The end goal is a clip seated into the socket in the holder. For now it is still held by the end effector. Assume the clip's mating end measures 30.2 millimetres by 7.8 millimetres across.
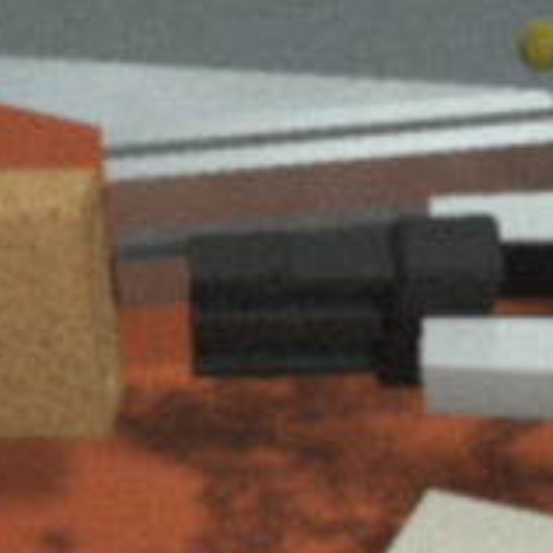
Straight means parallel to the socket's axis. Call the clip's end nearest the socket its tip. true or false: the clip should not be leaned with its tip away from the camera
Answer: false

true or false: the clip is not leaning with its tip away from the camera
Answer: true

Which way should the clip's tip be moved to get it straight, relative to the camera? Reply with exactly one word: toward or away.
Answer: away
